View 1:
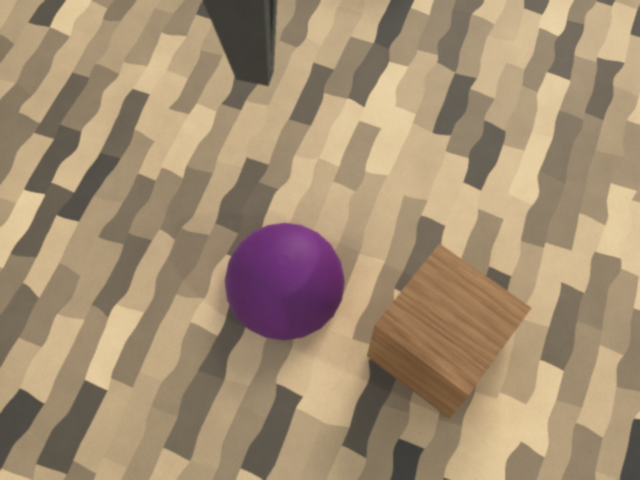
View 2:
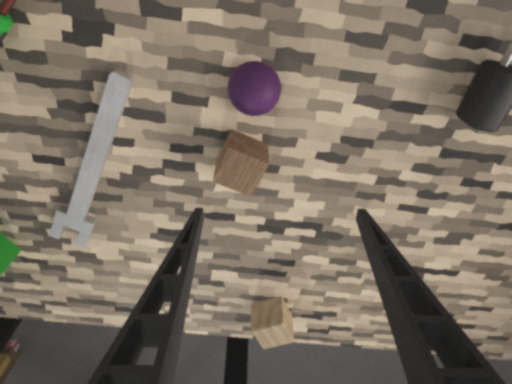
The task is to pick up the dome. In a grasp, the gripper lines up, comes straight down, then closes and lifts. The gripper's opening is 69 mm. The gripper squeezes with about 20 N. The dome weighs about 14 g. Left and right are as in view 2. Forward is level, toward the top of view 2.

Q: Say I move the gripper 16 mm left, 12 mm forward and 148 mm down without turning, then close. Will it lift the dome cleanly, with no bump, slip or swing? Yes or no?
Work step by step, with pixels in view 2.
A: Open fingertips: (207, 85) and (295, 85)
Their height above the table: 16 mm
Way in: clear.
The fingers overlap it by 6 mm from their tips.
They meet a corner or a slope.
That's too steep for friction to hold.
Answer: No

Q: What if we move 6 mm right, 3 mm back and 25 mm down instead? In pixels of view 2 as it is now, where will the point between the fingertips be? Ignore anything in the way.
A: (289, 188)

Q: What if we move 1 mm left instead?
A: (278, 213)

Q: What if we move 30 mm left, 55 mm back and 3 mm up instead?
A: (220, 298)

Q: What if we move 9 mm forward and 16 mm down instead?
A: (278, 176)

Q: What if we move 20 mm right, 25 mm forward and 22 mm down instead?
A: (322, 141)

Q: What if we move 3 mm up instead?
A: (280, 217)

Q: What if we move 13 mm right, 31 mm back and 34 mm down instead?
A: (297, 219)

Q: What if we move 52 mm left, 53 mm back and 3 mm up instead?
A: (178, 296)
